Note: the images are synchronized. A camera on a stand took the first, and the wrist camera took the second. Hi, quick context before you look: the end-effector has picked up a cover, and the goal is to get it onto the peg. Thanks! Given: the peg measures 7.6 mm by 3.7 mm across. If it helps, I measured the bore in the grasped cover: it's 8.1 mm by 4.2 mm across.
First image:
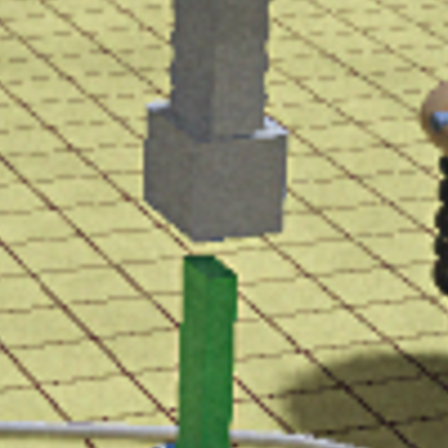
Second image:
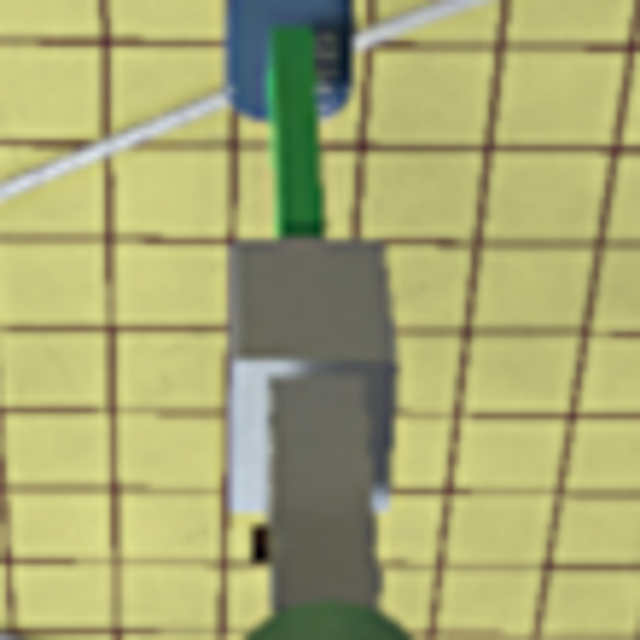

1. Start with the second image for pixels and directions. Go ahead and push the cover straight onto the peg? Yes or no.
Yes. It's lined up and straight, so guide it straight on.
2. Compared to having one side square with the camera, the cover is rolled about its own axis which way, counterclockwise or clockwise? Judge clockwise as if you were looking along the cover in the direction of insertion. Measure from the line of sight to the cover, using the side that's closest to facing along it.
clockwise
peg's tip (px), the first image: (210, 266)
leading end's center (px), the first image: (212, 217)
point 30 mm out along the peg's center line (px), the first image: (220, 8)
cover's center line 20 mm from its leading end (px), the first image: (219, 45)
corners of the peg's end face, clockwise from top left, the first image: (182, 256), (211, 252), (239, 275), (208, 279)
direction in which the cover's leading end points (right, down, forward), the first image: [-0.04, 0.96, 0.28]
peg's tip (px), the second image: (302, 257)
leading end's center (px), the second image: (305, 313)
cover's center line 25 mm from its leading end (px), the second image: (323, 609)
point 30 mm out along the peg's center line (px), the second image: (322, 598)
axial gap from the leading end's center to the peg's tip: 6 mm
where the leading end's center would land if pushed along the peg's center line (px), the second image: (302, 257)
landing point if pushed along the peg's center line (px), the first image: (210, 266)
